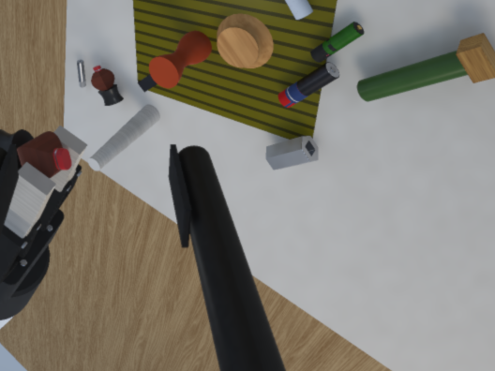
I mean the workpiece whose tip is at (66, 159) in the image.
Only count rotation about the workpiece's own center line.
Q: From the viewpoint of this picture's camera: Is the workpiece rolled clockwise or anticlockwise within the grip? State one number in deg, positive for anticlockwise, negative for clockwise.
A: -14
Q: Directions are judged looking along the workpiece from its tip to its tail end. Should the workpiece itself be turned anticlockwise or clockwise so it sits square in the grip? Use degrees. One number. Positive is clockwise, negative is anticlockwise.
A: -14
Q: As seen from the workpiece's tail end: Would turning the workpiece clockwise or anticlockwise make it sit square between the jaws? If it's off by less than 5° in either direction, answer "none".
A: Clockwise
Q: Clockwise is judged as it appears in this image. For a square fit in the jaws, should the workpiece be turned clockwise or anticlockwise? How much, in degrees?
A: 14° anticlockwise
